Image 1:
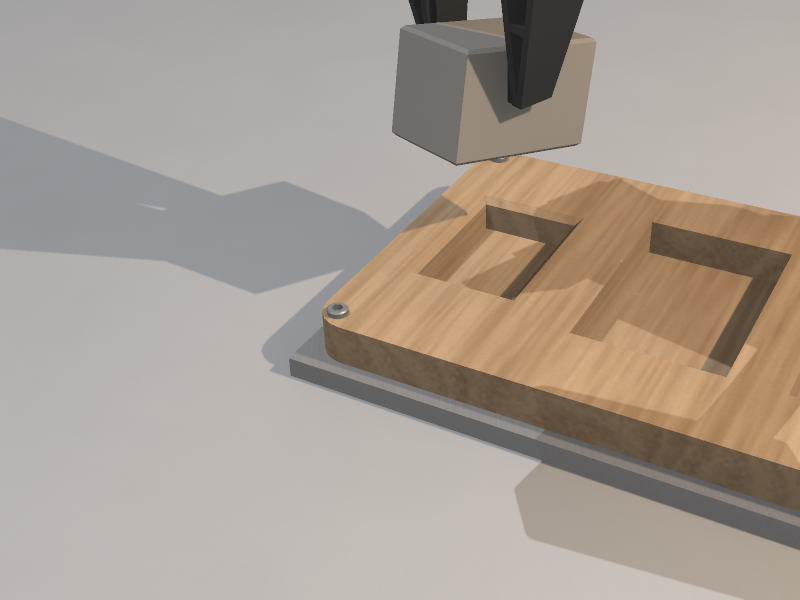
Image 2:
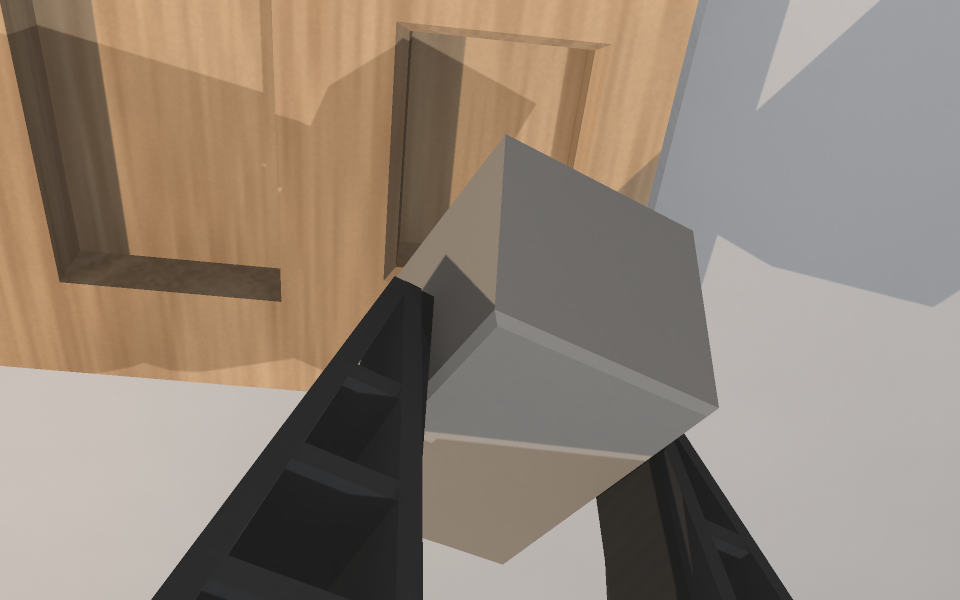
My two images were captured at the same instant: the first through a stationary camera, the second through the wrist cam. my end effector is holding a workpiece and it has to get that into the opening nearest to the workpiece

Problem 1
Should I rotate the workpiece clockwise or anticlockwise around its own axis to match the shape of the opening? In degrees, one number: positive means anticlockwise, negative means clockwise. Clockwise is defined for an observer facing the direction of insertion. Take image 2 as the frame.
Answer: 25
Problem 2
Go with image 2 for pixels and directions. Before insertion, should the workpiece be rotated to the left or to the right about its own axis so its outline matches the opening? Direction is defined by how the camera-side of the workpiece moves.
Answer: left
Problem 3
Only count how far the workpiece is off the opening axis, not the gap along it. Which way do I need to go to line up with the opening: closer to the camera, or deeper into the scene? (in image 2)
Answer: Deeper into the scene.
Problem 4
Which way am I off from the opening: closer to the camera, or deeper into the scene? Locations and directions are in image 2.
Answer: Closer to the camera.
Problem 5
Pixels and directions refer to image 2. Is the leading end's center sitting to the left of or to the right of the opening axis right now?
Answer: right
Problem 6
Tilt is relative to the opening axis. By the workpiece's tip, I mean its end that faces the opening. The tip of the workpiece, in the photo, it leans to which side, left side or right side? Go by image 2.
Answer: right
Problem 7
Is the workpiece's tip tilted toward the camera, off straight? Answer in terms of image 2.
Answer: Yes.
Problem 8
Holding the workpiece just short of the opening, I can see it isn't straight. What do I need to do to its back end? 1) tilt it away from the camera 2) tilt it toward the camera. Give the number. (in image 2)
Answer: 2
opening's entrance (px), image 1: [497, 243]
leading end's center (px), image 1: [486, 140]
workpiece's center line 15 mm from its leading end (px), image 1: [493, 86]
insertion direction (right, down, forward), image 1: [0.03, 0.83, 0.56]
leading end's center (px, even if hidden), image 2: [509, 282]
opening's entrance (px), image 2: [487, 173]
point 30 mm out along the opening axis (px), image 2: [486, 277]
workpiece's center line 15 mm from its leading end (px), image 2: [505, 366]
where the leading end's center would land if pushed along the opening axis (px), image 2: [506, 167]
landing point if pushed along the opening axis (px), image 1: [485, 243]
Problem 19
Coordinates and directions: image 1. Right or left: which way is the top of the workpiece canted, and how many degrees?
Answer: Right, 6 degrees
